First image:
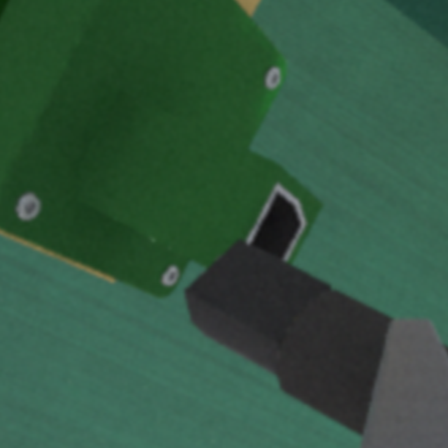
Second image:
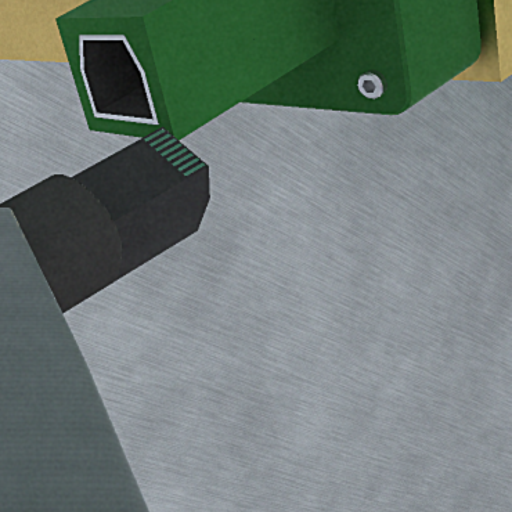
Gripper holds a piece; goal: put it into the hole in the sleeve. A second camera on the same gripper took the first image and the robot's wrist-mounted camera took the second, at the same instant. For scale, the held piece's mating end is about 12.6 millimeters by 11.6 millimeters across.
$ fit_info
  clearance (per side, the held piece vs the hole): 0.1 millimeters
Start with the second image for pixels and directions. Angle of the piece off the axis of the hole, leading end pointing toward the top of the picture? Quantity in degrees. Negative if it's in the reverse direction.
-2
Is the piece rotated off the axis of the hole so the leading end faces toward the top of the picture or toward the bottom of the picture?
down
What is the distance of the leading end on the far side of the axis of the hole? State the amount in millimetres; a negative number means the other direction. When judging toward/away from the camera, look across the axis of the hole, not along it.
-5.5
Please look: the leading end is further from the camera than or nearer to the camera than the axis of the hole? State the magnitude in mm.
nearer, 5.5 mm
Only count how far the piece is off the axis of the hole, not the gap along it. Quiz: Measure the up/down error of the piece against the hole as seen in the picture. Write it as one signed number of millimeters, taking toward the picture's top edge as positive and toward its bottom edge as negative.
-16.4 mm
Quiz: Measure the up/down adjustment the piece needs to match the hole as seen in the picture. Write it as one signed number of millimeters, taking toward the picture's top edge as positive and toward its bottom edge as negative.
+16.4 mm
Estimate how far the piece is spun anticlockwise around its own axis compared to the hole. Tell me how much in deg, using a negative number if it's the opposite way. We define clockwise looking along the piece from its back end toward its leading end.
-34
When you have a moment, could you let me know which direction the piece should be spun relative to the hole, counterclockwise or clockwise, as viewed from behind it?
Counterclockwise
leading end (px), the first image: [216, 290]
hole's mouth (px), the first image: [274, 237]
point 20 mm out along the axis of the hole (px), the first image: [374, 287]
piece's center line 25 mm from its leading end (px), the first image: [354, 365]
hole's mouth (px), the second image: [113, 78]
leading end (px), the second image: [176, 174]
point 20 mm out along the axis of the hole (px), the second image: [6, 141]
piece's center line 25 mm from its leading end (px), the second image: [35, 256]
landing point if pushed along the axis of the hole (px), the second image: [192, 164]
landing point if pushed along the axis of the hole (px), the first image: [201, 282]
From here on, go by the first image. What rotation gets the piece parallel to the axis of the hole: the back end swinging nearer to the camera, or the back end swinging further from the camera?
nearer
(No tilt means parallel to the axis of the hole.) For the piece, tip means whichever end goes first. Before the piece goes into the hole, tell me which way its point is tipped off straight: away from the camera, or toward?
Toward
